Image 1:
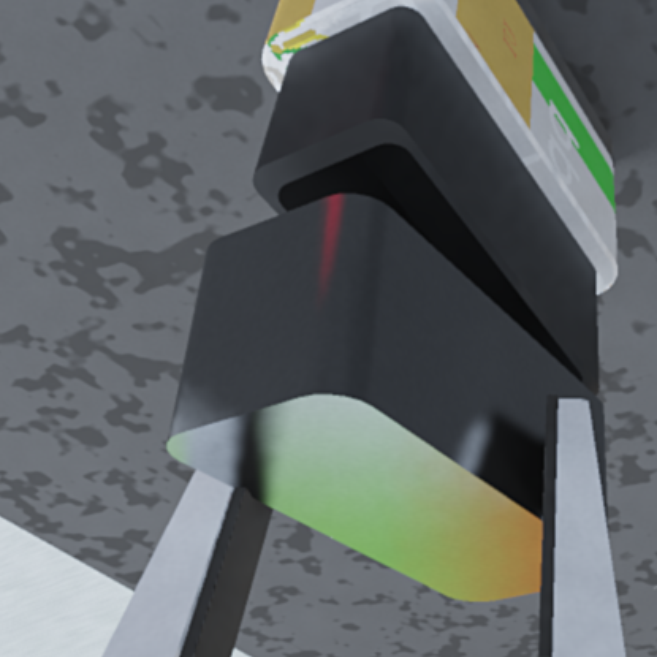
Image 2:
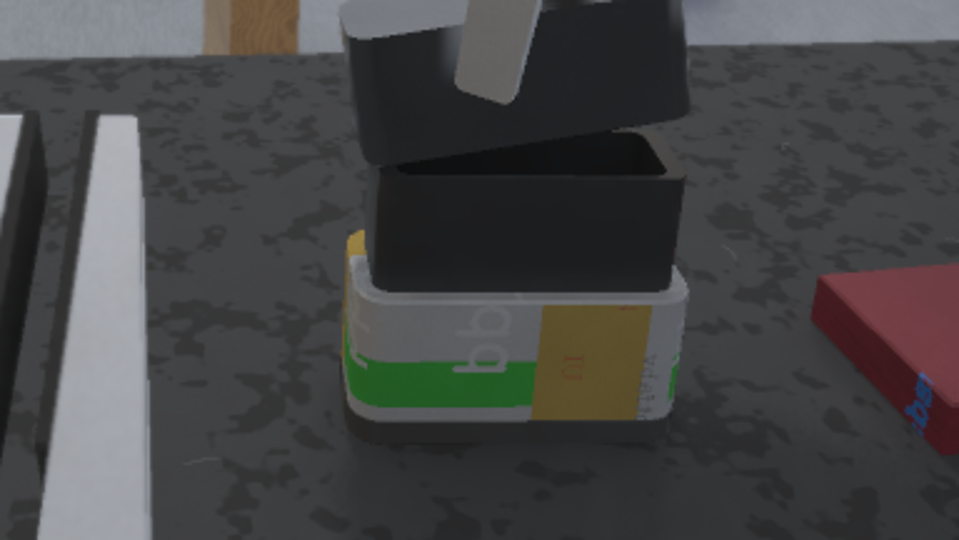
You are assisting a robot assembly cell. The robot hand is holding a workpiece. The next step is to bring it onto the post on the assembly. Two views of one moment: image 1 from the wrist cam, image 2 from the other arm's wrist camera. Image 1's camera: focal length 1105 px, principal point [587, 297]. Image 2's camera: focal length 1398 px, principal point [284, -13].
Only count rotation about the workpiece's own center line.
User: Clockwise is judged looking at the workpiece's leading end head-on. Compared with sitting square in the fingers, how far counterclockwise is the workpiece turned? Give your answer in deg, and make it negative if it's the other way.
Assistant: -27.8
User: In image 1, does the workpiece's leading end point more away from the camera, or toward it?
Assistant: away
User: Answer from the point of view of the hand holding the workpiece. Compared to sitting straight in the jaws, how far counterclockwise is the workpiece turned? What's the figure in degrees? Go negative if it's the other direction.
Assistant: 27.8
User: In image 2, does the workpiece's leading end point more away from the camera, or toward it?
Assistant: away
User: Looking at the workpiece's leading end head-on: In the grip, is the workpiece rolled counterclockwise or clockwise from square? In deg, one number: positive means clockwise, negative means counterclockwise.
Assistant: 27.8
